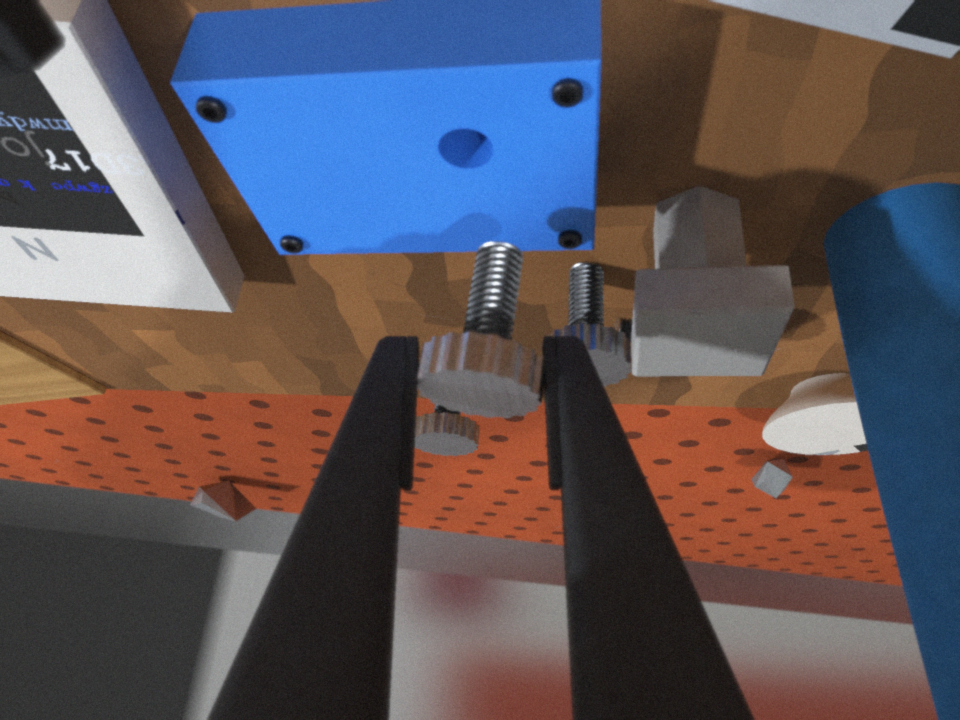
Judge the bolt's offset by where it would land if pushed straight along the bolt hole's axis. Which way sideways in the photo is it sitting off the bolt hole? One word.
right

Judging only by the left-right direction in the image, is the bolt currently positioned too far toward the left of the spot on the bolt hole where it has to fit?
No

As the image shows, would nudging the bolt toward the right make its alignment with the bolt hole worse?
Yes

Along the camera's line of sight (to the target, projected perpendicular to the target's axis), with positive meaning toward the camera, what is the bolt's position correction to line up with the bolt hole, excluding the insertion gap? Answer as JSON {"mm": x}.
{"mm": 16}

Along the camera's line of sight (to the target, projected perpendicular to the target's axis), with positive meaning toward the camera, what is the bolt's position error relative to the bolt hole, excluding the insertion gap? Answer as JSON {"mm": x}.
{"mm": -16}

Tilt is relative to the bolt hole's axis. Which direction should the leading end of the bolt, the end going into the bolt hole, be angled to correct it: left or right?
left

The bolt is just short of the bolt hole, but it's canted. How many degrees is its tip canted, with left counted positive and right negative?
-4°

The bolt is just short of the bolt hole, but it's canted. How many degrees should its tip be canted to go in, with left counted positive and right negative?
+4°

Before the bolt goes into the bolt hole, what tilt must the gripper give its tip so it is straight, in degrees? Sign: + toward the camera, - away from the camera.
-3°
